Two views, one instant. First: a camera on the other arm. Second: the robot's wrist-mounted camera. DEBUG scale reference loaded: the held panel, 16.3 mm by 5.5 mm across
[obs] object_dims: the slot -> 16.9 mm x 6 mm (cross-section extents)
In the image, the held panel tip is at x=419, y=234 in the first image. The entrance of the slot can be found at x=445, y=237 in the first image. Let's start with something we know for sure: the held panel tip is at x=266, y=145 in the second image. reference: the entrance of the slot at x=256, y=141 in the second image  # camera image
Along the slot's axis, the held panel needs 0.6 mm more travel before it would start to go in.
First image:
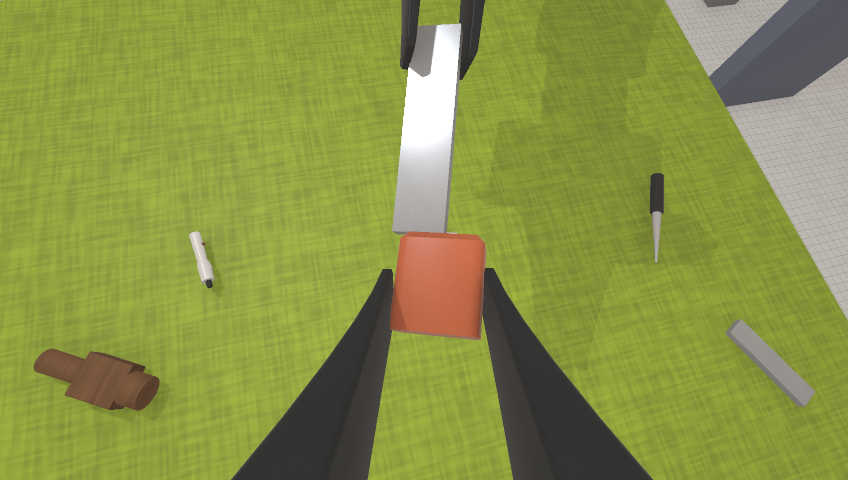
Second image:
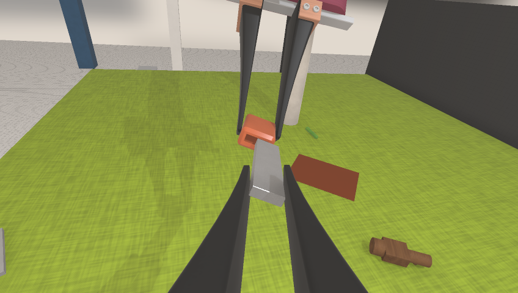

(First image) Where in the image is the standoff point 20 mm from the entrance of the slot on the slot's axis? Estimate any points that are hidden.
x=451, y=178

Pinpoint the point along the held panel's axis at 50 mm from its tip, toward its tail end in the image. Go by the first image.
x=433, y=85

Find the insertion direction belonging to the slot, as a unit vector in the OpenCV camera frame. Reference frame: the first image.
[-0.11, 0.96, -0.27]

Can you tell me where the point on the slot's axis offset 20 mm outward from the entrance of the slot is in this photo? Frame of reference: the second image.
x=253, y=154

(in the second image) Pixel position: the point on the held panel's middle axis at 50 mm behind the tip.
x=267, y=176

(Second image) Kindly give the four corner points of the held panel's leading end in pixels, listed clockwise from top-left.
x=257, y=138, x=278, y=146, x=275, y=152, x=254, y=144

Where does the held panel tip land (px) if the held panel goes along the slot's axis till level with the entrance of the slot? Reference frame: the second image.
x=266, y=145

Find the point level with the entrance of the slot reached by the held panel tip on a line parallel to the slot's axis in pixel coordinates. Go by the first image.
x=419, y=236

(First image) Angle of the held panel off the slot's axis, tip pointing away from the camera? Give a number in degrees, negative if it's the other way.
8

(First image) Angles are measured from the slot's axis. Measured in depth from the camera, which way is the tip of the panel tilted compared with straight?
Away from the camera

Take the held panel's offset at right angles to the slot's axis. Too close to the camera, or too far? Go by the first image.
Too far.

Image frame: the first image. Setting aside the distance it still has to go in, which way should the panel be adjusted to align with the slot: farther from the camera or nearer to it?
Nearer

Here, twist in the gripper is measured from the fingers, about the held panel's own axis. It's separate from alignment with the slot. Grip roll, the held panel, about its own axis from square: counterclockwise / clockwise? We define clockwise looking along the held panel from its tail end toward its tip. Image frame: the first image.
Clockwise

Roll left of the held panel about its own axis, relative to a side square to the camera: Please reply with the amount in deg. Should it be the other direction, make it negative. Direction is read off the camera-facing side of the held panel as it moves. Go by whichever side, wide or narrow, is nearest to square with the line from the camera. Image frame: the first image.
13

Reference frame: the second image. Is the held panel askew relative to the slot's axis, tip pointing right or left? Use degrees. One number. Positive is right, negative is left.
-2

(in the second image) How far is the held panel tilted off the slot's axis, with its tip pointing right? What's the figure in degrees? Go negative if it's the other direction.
-2
